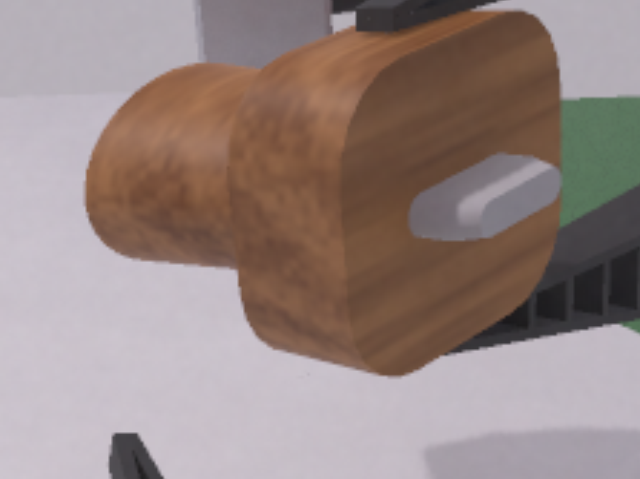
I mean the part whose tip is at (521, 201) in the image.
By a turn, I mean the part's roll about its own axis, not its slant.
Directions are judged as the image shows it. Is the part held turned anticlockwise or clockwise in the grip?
anticlockwise
